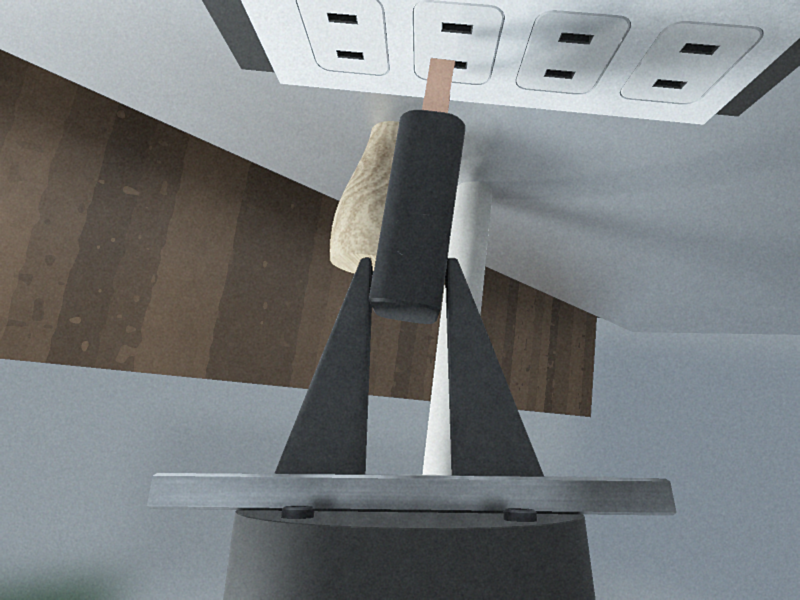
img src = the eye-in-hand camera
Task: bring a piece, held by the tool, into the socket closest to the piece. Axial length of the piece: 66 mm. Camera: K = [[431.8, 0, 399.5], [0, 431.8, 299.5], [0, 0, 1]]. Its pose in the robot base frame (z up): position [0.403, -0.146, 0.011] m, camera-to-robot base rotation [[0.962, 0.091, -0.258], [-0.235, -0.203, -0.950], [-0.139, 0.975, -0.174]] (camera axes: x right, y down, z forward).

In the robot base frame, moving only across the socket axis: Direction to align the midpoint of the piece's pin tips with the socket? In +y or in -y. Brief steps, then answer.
Move right ≈ 2.6 mm, along [0.97, -0.23, 0.00]
Move away from the camera ≈ -2.9 mm, along [-0.23, -0.97, 0.00]
y: 2.6 × -0.23 + -2.9 × -0.97 = 2.2 mm
Answer: +y
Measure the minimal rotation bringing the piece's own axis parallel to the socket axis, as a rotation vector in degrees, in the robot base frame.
[1, 1, 0]
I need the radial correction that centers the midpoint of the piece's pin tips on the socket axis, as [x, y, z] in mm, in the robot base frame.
[3.2, 2.3, 0.0]
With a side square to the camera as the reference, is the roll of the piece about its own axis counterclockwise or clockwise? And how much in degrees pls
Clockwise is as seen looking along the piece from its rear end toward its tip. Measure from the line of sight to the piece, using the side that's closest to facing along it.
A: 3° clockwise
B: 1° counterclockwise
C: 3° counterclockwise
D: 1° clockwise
C
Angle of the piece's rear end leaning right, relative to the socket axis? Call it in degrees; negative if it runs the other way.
-1
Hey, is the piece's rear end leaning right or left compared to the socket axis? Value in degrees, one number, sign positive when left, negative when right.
1
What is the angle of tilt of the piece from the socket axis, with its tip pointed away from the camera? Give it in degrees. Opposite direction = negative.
1
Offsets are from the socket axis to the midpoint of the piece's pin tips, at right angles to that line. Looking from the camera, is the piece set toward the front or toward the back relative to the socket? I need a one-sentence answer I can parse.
It is set toward the back.
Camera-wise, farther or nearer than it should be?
Farther
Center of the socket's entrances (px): (454, 47)
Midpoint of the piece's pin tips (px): (441, 77)
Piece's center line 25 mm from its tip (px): (428, 160)
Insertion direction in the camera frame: [0.14, -0.97, 0.17]
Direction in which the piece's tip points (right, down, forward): [0.15, -0.97, 0.19]
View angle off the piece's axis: 51°
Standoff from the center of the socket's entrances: 7.1 mm
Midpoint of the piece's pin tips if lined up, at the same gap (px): (451, 70)
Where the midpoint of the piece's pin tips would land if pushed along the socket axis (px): (444, 54)
